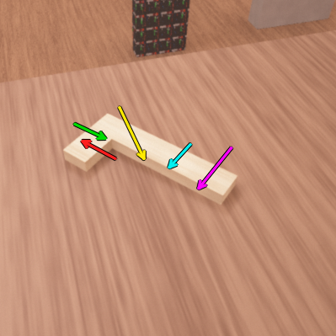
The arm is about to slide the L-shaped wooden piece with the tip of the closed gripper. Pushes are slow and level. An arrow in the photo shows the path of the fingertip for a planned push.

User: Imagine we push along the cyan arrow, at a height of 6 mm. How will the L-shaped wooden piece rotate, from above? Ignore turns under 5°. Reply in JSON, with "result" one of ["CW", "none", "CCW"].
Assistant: {"result": "CW"}
